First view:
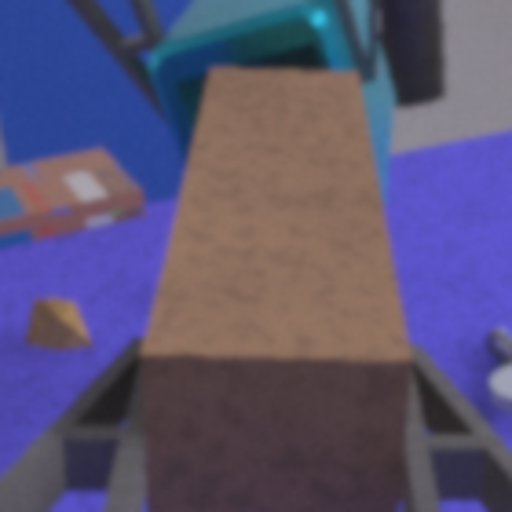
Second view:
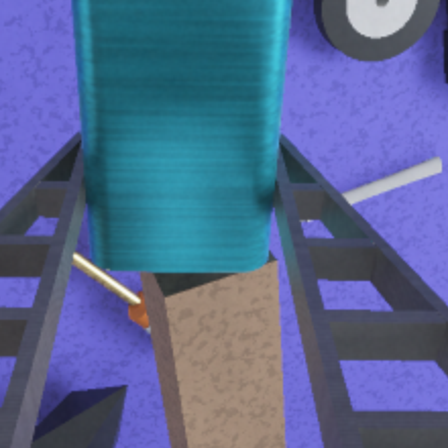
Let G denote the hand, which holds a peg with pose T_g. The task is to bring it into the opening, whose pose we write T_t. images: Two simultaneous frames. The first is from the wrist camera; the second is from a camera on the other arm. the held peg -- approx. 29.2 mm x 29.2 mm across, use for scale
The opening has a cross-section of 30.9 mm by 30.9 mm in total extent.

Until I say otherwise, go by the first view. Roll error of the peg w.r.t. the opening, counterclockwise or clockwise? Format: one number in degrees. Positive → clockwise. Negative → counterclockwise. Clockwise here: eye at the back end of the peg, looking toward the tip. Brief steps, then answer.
Across its tip, its midline runs from x=211, y=137 to x=353, y=141
Matched to the opening, that would run from x=215, y=160 to x=351, y=118
So it's rolled about 20° clockwise
Answer: 20
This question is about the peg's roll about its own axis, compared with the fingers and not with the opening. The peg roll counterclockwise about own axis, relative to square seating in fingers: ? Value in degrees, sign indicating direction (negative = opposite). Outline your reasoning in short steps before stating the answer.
Across its tip, its midline runs from x=211, y=137 to x=353, y=141
Square in the fingers, that would run from x=211, y=137 to x=353, y=141
So it's rolled about 0°
Answer: 0
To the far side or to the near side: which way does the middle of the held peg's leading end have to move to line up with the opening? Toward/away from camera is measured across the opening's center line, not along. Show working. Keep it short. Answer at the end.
The first view: tip at x=282, y=139, opening at x=266, y=130
The second view: tip at x=200, y=243, opening at x=182, y=215
Let g be the gap along the axis, d the offset away from the first view's camera, and s the offset to the right in the first view
s ≈ 3.8 mm
In the first view it looks 0.6 mm out along the axis: 0.37 g + 0.93 d - 0.02 s = 0.6
In the second view it looks 7.1 mm out along the axis: 0.81 g - 0.46 d - 0.35 s = 7.1
Solving: g = 8.8 mm, d = -2.8 mm
Answer: Far side
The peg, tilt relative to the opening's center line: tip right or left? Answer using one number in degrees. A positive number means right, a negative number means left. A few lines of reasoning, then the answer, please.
Tip at x=282, y=139
50 mm back along its center line: x=280, y=240
If it were straight, that would be at x=246, y=248
The difference has a component of 28.8 px right
At about 6.06 px/mm, that's 28.8 / 6.06 = 4.8 mm
Its back end leans asin(4.8 / 50) = 6° that way, so its tip points left
Answer: -6
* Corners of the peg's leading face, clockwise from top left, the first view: x=211, y=67, x=358, y=72, x=350, y=207, x=211, y=203
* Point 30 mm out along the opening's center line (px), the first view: x=245, y=186
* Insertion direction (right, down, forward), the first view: [0.11, -0.48, 0.87]
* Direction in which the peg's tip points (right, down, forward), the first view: [0.00, -0.46, 0.89]
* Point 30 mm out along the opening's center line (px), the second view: x=181, y=305
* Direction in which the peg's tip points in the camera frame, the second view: [-0.11, -0.89, -0.45]
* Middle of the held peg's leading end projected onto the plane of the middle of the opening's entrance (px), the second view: x=201, y=215
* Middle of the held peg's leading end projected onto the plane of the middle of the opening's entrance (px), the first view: x=287, y=125
